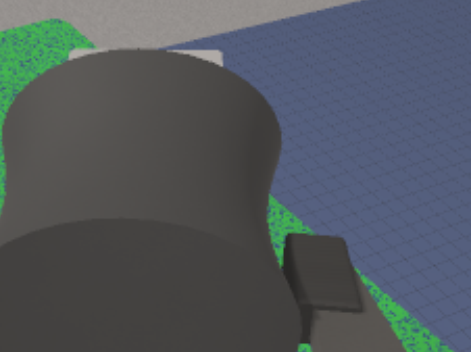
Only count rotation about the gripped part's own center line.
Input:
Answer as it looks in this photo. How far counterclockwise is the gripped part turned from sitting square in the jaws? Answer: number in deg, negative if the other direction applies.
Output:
5
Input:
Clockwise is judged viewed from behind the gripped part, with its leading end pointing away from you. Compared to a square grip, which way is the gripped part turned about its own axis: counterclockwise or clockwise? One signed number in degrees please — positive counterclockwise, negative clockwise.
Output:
5
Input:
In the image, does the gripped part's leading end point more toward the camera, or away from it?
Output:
away
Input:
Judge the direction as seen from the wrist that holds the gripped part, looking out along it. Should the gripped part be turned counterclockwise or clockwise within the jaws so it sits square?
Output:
clockwise
